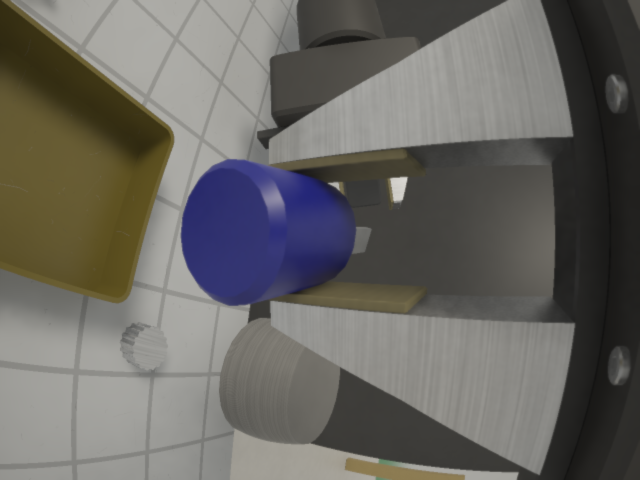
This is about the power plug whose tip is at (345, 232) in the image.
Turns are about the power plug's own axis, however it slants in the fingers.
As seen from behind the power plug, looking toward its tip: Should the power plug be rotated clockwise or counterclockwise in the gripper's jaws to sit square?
counterclockwise
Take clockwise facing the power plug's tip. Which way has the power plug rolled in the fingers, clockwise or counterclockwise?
counterclockwise
